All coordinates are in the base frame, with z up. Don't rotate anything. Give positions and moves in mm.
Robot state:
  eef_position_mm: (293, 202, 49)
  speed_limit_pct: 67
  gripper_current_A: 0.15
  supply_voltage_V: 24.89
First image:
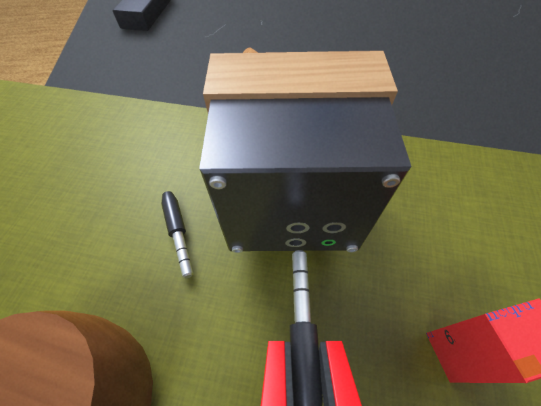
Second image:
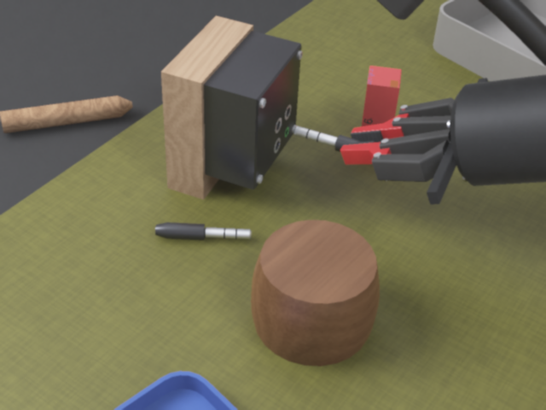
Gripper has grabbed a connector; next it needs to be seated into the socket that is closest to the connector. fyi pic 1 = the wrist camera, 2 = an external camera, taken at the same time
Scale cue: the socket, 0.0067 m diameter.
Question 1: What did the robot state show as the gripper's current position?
(293, 202, 49)
